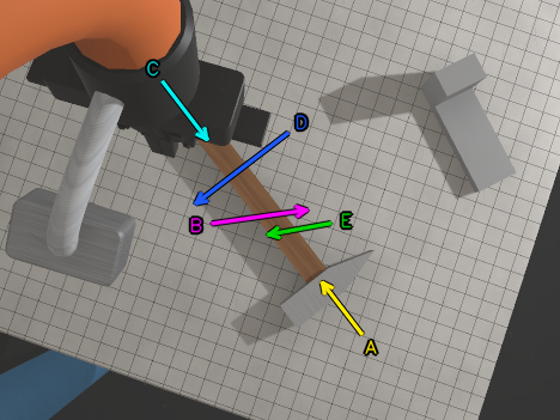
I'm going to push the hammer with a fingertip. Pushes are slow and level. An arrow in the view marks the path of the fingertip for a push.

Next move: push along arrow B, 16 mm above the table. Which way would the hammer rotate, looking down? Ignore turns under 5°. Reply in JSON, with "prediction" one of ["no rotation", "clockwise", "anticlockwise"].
{"prediction": "clockwise"}
